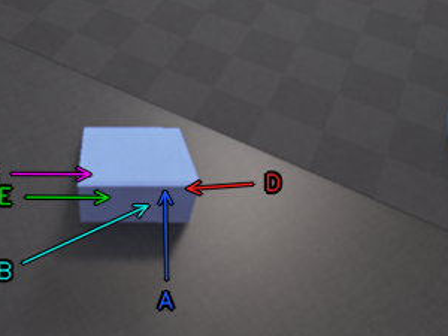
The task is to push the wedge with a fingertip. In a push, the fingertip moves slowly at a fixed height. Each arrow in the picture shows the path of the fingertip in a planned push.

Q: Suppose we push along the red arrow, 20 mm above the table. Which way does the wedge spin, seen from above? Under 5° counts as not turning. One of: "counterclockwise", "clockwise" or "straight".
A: clockwise
